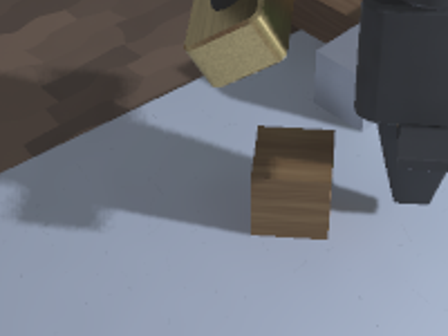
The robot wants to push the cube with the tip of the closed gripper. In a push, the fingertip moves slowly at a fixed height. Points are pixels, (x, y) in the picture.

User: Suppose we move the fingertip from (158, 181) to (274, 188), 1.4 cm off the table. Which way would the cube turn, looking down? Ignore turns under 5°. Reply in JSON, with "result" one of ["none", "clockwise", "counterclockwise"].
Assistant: {"result": "none"}
